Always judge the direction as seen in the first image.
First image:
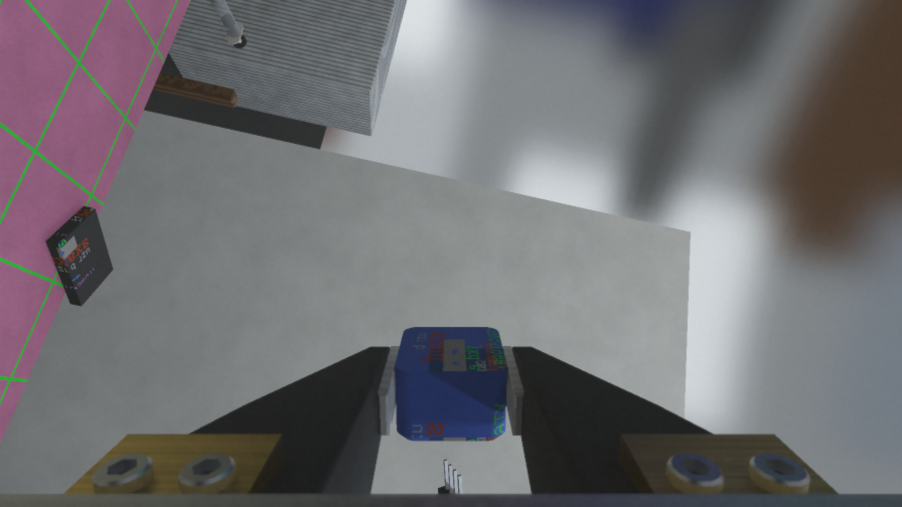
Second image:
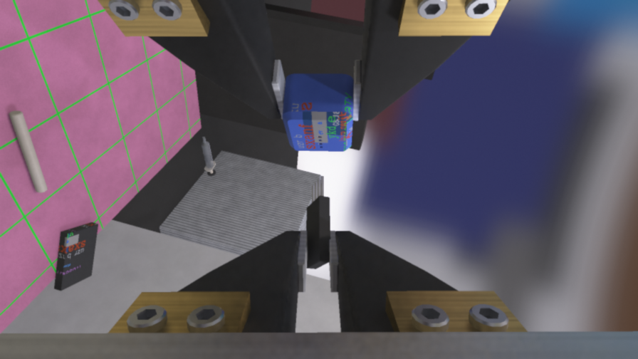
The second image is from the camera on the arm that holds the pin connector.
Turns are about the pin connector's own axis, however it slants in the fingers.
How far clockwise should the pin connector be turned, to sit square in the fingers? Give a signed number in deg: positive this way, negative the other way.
+22
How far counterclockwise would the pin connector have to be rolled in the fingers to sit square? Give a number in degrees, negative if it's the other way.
-22
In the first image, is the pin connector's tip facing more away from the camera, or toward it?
Toward
